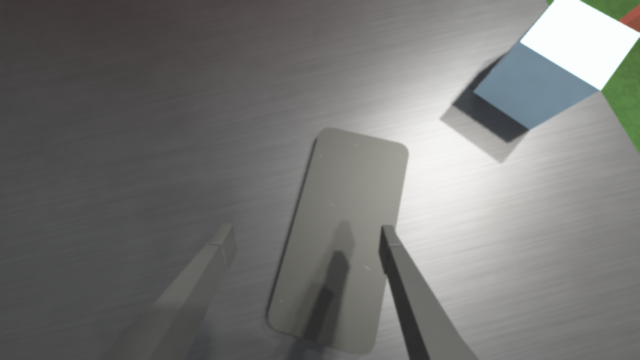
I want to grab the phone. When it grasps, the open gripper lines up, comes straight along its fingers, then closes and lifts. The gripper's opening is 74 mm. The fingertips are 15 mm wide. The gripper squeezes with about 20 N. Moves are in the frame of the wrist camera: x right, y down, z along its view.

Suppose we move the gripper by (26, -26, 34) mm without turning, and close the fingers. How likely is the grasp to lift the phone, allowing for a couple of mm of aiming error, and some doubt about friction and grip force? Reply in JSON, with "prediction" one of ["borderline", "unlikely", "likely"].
{"prediction": "unlikely"}
